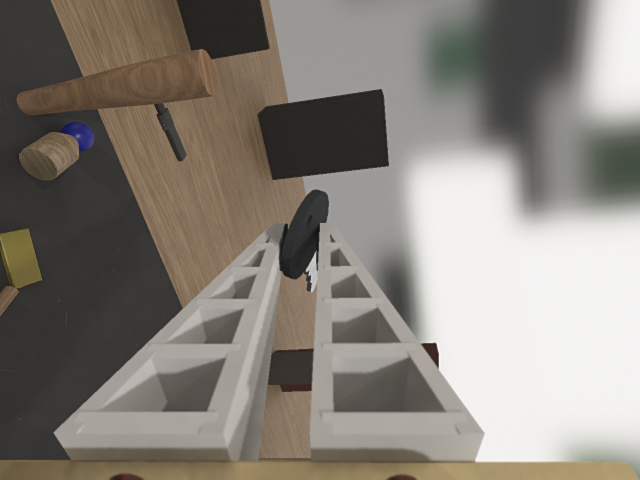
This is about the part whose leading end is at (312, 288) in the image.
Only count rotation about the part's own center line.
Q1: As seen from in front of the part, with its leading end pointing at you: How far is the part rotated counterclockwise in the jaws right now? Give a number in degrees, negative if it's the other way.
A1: 24
